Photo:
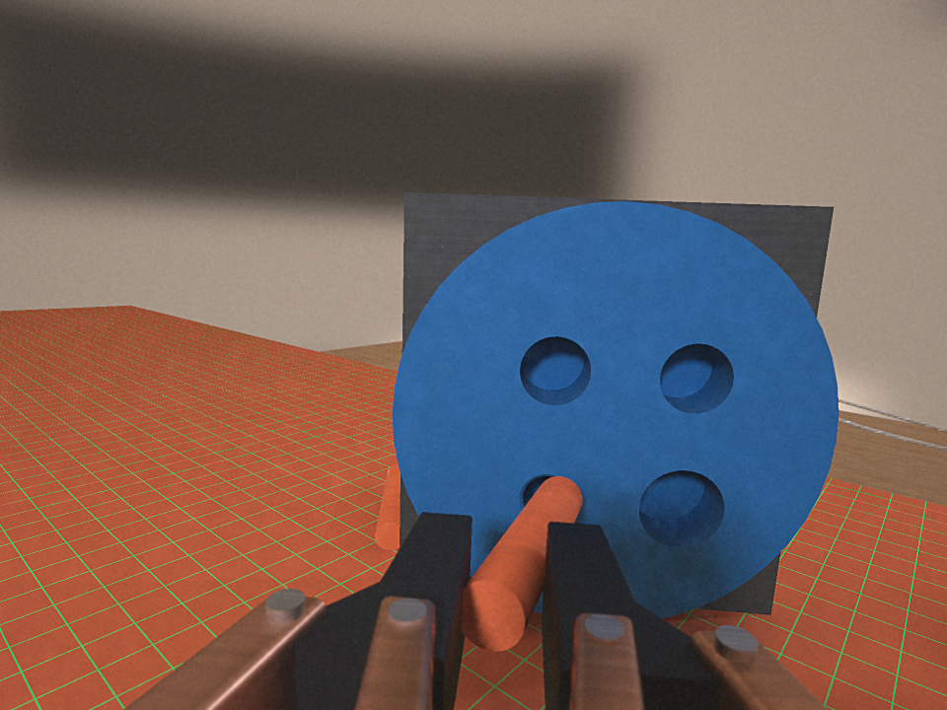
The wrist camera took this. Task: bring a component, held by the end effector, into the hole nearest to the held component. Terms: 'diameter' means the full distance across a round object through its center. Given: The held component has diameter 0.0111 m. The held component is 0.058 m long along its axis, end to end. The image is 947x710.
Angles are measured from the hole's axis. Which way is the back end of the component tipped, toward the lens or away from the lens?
Toward the lens
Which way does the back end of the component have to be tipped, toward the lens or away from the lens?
Away from the lens
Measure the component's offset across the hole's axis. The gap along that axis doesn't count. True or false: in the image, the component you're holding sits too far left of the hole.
False
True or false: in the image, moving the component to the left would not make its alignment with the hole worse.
True
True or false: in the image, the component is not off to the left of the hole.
True
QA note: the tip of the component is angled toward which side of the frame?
Right
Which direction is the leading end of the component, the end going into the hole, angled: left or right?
right
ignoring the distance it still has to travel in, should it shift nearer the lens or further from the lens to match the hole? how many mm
further from the lens, 4.9 mm
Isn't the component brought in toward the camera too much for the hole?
Yes
